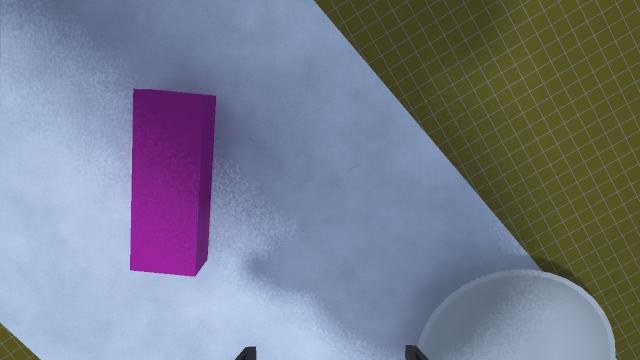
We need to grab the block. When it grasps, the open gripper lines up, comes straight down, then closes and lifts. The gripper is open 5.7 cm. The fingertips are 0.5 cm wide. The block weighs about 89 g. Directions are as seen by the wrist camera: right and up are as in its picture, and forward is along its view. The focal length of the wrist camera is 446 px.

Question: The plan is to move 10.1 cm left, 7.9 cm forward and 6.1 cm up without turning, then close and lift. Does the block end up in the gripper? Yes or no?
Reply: No

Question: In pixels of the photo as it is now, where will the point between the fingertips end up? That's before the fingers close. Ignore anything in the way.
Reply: (146, 187)

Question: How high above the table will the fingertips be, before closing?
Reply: 1.9 cm
